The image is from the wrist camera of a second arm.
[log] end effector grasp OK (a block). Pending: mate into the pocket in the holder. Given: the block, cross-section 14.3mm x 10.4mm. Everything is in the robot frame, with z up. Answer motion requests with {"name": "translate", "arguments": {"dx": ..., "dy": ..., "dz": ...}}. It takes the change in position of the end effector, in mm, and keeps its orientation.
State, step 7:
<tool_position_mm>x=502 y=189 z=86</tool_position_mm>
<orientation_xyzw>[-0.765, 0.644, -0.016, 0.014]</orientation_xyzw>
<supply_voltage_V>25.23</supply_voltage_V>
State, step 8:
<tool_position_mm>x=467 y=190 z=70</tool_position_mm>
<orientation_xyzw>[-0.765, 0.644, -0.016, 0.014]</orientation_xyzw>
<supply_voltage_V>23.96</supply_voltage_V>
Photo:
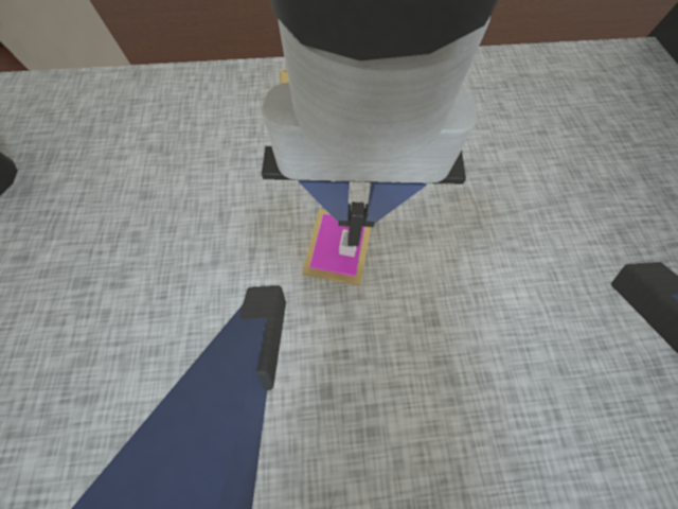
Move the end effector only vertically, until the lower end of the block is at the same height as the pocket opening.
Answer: {"name": "translate", "arguments": {"dx": 0, "dy": 0, "dz": -18}}
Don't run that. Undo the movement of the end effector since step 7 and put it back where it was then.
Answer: {"name": "translate", "arguments": {"dx": 35, "dy": -1, "dz": 16}}
